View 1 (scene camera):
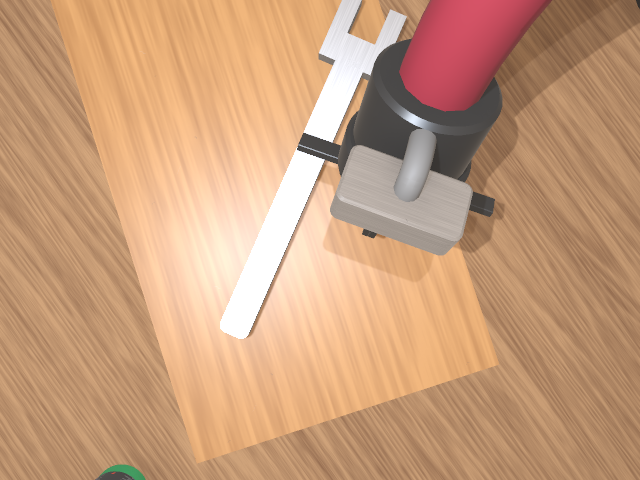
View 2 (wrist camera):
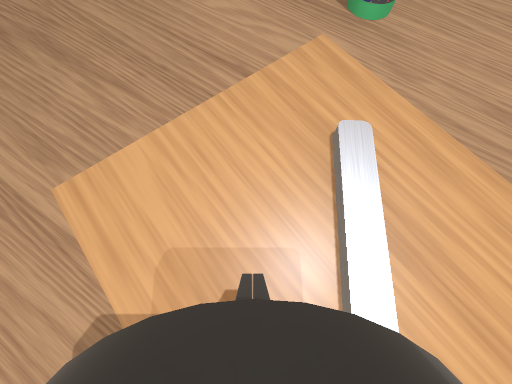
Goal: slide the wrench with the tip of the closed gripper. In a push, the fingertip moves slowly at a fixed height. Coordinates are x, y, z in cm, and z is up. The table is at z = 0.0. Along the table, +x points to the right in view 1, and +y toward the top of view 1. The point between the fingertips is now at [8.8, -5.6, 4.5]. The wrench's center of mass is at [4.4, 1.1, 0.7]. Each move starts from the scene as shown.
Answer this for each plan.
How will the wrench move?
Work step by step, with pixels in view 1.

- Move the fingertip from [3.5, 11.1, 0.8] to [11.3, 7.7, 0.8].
Center of mass: [311, 154]
Path: [301, 35] to [394, 75]
Looking along the push, its line passes 8.8 cm left of the center of mass.
Pushing on the left turns it clockwise.
Answer: It slides, and turns clockwise by about 20° (seen from above).

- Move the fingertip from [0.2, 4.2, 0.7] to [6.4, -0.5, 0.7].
Center of mass: [311, 154]
Path: [261, 118] to [335, 173]
Looking along the push, its line passes 0.1 cm right of the center of mass.
That leaves almost no lever to turn it.
Answer: It slides along with almost no turn.
